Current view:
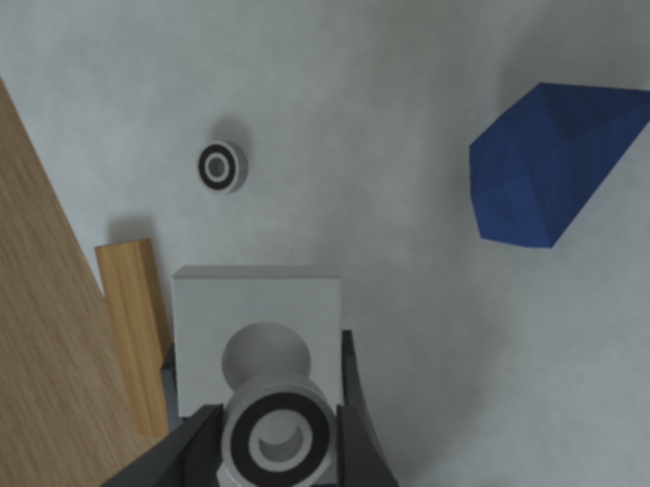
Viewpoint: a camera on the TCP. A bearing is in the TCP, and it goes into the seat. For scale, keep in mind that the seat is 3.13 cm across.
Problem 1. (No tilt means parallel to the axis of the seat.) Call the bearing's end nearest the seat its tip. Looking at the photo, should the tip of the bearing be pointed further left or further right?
It should be pointed further right.
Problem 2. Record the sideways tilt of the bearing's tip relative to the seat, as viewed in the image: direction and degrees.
Left, 10°
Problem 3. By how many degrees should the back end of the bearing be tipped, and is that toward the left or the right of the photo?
10°, toward the left.
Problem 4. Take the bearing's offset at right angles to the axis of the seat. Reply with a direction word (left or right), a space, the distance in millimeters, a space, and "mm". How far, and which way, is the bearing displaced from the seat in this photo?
right 6.2 mm
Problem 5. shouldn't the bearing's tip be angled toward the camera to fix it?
yes
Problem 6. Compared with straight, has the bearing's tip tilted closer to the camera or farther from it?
Farther from the camera.
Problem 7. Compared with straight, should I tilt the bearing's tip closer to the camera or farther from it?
Closer to the camera.
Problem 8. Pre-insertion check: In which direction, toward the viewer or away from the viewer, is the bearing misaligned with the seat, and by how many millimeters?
Away from the viewer, 1.1 mm
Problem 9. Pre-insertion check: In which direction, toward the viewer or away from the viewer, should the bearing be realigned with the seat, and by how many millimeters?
Toward the viewer, 1.1 mm
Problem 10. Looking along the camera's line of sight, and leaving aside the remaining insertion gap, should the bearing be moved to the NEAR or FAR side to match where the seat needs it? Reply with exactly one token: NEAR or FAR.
NEAR
